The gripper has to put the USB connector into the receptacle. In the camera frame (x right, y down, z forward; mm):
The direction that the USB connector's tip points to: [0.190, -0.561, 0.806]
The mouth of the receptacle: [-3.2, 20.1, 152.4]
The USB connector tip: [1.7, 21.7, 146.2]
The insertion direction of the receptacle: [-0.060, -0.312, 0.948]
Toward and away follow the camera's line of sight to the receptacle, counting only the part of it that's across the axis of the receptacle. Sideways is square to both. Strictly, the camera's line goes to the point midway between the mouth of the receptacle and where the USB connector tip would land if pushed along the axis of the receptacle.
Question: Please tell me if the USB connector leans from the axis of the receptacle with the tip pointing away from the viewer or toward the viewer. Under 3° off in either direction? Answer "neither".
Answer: Toward

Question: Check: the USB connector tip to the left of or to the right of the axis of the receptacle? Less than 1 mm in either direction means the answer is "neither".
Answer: Right

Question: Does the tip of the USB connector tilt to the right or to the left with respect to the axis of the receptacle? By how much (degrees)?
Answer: Right, 16°
